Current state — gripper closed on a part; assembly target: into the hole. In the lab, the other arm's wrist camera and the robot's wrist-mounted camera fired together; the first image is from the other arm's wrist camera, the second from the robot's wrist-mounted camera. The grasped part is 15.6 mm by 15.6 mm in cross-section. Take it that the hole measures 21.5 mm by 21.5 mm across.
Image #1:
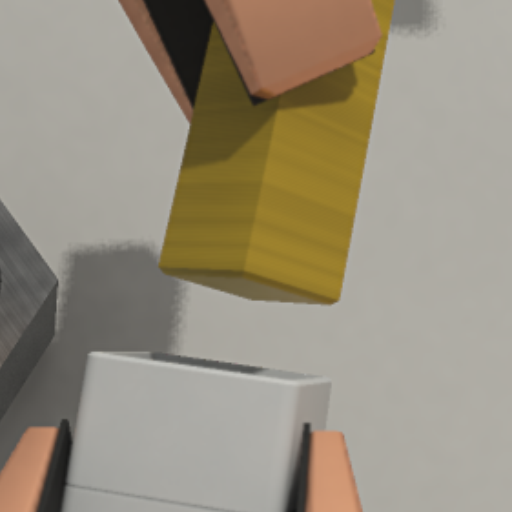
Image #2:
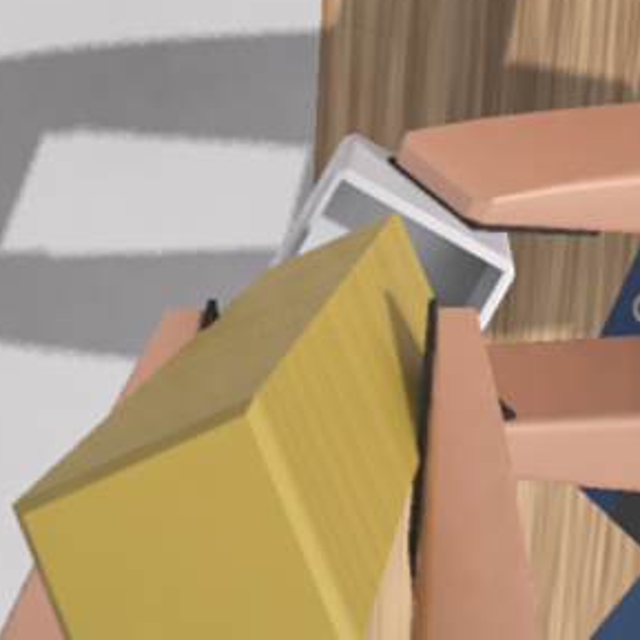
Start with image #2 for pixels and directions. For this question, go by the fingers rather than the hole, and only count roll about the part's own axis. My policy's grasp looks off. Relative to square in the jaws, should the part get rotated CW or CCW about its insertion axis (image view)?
CW

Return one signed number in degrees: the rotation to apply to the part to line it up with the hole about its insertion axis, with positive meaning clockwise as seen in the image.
-36

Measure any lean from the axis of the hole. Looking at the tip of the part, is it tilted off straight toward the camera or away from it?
Away

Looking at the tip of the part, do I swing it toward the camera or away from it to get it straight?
Toward

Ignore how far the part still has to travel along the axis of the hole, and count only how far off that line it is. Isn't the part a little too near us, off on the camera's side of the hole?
Yes

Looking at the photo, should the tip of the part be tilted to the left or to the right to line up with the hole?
To the left.

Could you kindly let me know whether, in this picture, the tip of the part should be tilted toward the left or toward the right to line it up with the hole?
The tip should be tilted toward the left.

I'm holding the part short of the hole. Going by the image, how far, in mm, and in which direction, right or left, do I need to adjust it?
2 mm, right

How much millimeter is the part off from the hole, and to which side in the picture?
2 mm to the left
